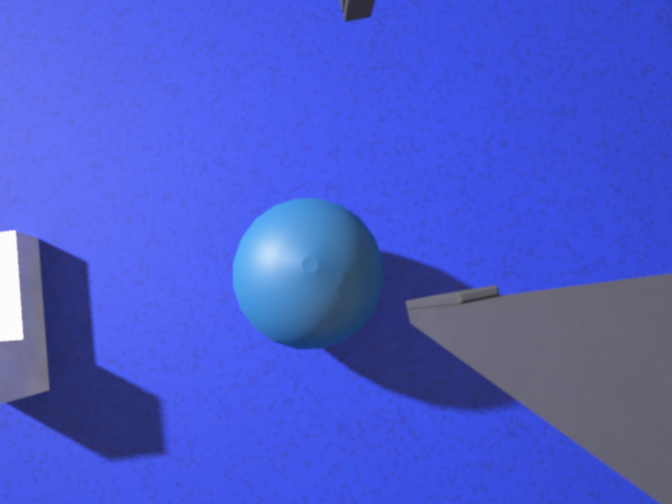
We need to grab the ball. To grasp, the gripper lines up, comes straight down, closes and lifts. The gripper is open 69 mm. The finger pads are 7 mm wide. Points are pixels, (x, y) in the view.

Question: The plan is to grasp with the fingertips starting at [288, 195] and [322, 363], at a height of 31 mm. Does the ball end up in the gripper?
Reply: Yes.
